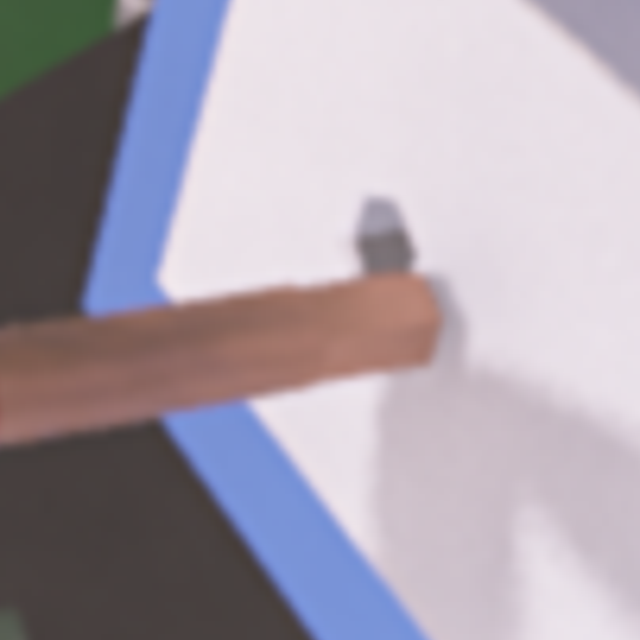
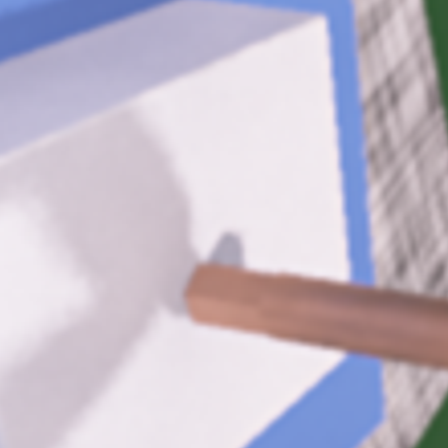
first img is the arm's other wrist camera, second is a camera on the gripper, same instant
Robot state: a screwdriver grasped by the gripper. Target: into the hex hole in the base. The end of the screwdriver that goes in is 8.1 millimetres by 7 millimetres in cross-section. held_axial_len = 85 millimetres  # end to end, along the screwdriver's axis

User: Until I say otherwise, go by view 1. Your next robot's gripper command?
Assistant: Turn the screwdriver 7° clockwise, as seen from its tail end. Shift the screwdriver 5.8 mm up in the image and 5.6 mm farther from the camera. Then guide it straight in.
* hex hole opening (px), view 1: (375, 246)
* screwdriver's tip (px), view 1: (416, 316)
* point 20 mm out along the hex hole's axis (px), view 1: (144, 288)
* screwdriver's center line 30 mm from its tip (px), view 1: (44, 379)
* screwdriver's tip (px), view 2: (201, 292)
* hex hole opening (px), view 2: (231, 264)
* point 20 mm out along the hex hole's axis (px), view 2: (378, 292)
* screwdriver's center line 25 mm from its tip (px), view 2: (398, 326)
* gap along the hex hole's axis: 1.5 mm
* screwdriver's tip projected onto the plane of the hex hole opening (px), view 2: (190, 290)
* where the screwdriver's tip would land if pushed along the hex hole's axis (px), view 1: (432, 313)

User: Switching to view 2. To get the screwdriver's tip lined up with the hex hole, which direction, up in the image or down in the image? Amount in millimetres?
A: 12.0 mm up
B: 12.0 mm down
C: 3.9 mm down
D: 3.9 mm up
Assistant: D

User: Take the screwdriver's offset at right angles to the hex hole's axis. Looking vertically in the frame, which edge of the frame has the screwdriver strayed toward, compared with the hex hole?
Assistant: The bottom edge
